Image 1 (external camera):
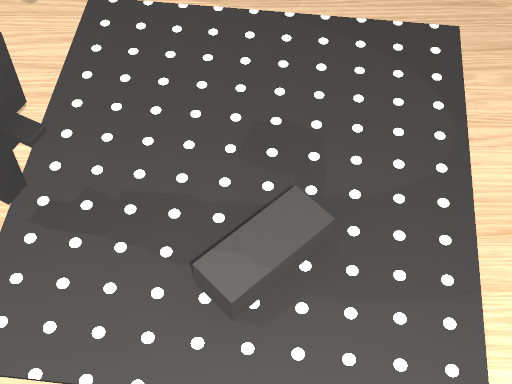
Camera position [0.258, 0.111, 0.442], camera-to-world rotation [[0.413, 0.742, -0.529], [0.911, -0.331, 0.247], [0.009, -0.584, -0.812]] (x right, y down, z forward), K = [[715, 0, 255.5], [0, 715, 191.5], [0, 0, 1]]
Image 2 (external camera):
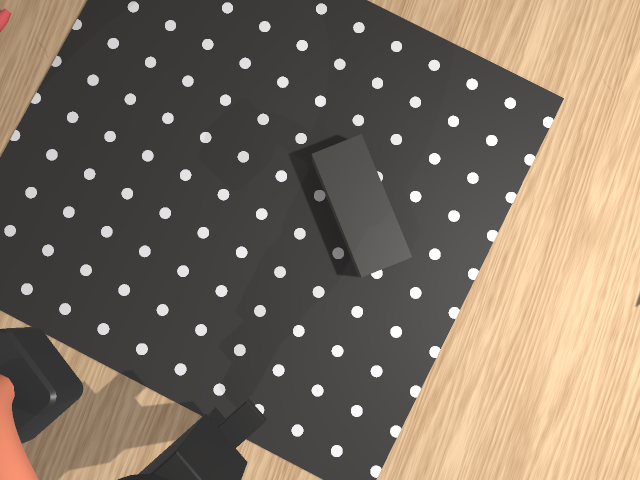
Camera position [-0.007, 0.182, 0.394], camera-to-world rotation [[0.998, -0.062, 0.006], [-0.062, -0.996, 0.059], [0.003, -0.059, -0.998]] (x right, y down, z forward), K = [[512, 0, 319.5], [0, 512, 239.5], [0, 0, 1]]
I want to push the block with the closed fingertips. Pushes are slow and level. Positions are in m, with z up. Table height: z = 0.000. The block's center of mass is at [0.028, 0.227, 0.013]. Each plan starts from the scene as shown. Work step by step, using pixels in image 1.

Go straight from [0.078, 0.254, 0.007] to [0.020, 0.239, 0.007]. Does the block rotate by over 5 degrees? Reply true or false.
Center of mass: [265, 250]
Path: [332, 299] to [276, 240]
Looking along the push, its line passes 0.014 m right of the center of mass.
Pushing on the right turns it counterclockwise.
Answer: true

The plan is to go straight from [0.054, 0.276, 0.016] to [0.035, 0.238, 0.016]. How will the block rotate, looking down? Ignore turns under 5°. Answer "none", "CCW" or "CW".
Center of mass: [265, 250]
Path: [346, 253] to [283, 251]
Looking along the push, its line passes 0.001 m left of the center of mass.
The fingertip meets that side 44° from head-on, so it slides along it, and the force ends up right of the center of mass.
That turns it counterclockwise.
Answer: CCW

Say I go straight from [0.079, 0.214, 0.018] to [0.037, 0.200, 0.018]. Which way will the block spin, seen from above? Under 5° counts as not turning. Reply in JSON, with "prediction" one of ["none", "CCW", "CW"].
Center of mass: [265, 250]
Path: [281, 316] to [235, 271]
Looking along the push, its line passes 0.028 m left of the center of mass.
Pushing on the left turns it clockwise.
Answer: {"prediction": "CW"}

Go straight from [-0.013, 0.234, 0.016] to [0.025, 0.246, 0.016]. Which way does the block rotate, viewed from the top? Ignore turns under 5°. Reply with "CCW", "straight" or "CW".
Center of mass: [265, 250]
Path: [250, 201] to [287, 235]
Looking along the push, its line passes 0.019 m left of the center of mass.
Pushing on the left turns it clockwise.
Answer: CW

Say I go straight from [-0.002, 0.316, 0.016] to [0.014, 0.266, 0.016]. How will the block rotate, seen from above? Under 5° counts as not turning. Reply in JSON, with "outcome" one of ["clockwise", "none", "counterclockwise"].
Center of mass: [265, 250]
Path: [355, 176] to [306, 214]
The line of the push goes through the center of mass.
That leaves almost no lever to turn it.
Answer: {"outcome": "none"}

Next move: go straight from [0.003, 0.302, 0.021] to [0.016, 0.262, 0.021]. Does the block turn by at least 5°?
Center of mass: [265, 250]
Path: [343, 182] to [303, 214]
The line of the push goes through the center of mass.
That leaves almost no lever to turn it.
Answer: No.

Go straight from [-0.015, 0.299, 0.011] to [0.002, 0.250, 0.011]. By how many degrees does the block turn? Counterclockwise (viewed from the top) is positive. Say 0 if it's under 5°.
Center of mass: [265, 250]
Path: [327, 174] to [278, 213]
Looking along the push, its line passes 0.017 m right of the center of mass.
Pushing on the right turns it counterclockwise.
Answer: 12
